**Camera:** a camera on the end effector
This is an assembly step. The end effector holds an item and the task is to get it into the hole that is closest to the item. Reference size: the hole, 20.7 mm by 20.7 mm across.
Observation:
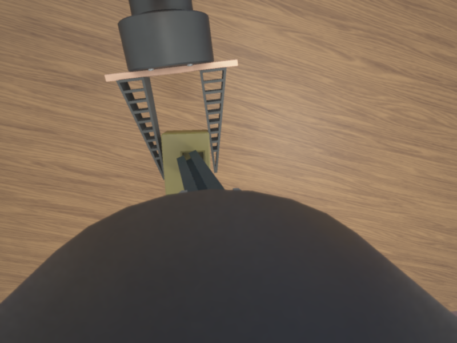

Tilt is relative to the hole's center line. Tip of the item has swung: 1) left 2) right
1
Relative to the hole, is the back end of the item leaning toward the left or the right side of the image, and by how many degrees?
Toward the right side, 9 degrees
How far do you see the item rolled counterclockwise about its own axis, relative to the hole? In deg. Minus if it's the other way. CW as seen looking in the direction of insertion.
21
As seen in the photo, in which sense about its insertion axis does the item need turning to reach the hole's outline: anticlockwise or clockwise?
clockwise
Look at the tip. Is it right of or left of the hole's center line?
Left
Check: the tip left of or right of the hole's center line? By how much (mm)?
Left, 2 mm
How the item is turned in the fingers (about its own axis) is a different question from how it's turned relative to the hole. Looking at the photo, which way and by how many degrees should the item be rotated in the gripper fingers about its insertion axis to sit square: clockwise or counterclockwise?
clockwise, 21°
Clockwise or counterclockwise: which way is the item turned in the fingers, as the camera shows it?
counterclockwise
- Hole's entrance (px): (193, 162)
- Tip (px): (190, 163)
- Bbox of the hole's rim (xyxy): [181, 152, 204, 173]
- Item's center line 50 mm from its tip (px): (196, 175)
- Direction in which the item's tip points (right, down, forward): [-0.23, -0.22, 0.95]
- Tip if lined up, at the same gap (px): (193, 163)
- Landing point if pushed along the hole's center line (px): (190, 162)
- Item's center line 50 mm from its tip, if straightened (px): (186, 176)
